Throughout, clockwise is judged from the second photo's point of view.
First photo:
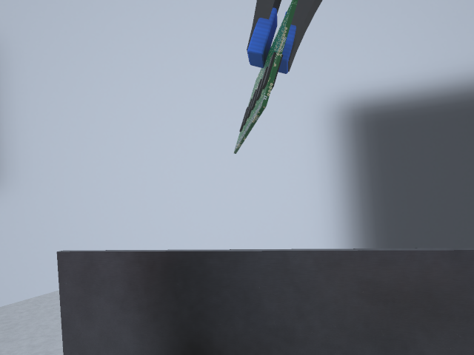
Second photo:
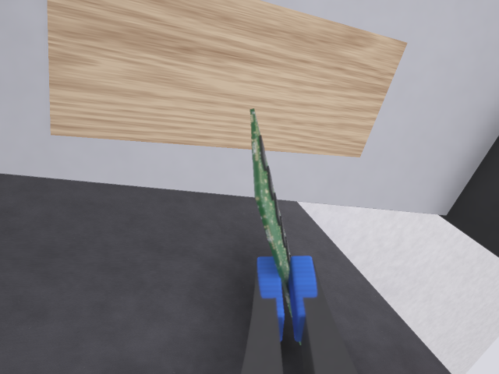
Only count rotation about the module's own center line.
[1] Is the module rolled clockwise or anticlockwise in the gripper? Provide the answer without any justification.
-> Anticlockwise
